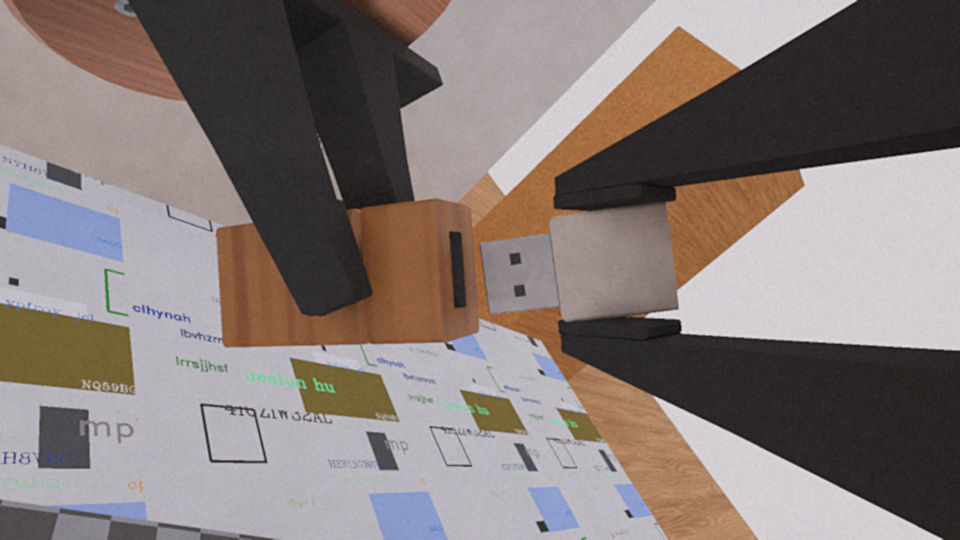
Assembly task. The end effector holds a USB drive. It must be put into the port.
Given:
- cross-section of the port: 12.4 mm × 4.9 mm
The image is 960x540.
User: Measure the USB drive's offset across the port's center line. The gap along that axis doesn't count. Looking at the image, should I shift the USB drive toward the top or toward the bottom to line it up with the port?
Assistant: Shift it toward the top of the image.
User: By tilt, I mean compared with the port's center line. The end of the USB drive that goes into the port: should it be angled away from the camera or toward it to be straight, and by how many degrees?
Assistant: Away from the camera, 9.1°
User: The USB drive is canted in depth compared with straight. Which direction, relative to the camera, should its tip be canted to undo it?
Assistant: Away from the camera
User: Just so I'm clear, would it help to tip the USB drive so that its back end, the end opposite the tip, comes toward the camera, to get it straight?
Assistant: Yes
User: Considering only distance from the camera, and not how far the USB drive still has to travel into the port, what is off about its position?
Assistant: It is too far from the camera
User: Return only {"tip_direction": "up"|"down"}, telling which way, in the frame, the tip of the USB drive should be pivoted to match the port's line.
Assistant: {"tip_direction": "up"}
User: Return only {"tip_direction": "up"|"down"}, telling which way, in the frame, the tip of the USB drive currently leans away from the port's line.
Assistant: {"tip_direction": "down"}
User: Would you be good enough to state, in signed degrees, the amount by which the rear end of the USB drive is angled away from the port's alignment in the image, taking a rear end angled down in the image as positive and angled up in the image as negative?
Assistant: -2.9°
